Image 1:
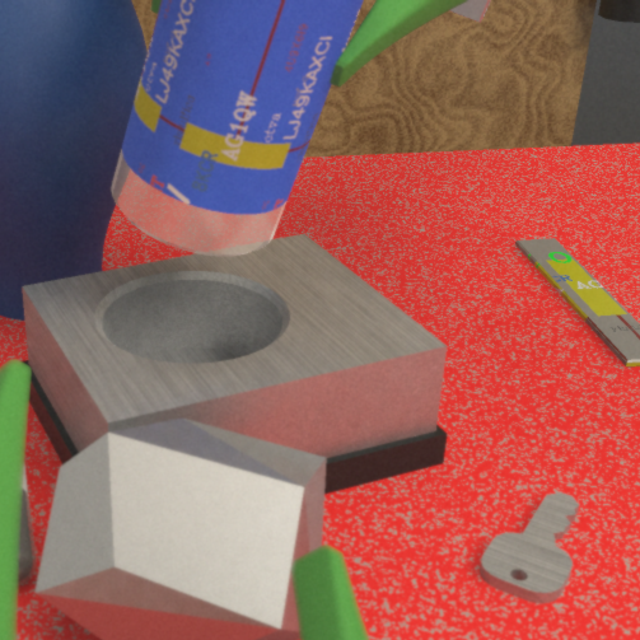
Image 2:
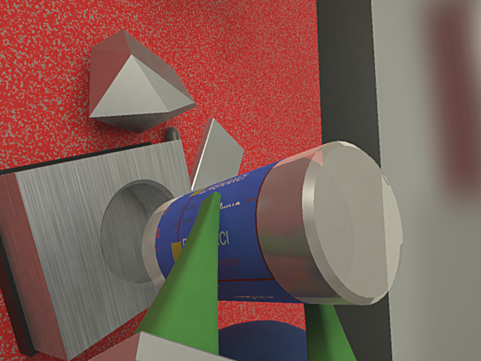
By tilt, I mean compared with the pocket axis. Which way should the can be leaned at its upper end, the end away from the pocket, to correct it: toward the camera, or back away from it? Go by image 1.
Back away from it
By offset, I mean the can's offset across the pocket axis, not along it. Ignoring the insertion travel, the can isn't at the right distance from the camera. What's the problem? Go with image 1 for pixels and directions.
It's too far from the camera.
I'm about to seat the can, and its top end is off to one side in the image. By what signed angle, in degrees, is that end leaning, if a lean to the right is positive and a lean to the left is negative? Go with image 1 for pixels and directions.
16.0°
